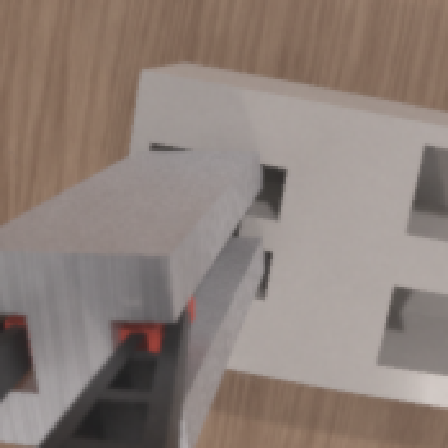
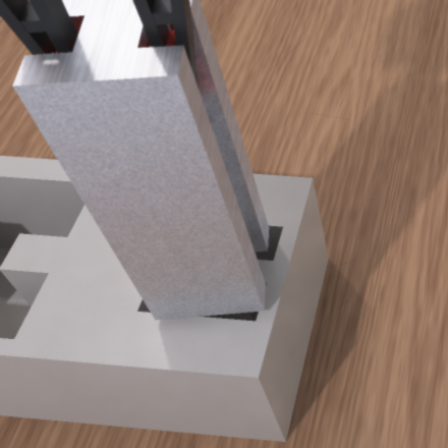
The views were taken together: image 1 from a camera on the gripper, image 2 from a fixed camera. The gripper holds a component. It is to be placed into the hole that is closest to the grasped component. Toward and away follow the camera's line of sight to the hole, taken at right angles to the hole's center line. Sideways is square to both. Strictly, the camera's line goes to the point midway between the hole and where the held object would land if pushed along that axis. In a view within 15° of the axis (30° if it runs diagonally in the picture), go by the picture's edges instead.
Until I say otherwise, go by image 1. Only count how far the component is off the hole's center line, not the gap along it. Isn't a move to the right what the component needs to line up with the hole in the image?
Yes
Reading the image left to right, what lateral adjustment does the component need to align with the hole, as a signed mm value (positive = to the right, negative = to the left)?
+1.4 mm
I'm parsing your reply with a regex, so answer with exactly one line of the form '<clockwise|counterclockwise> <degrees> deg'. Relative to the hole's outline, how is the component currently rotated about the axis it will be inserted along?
counterclockwise 11 deg
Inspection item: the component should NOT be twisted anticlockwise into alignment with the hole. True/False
True
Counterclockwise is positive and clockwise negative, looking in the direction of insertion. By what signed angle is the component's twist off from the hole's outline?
+11°
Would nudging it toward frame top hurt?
Yes
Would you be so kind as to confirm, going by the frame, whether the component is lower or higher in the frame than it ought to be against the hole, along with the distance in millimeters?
Higher, 3.8 mm
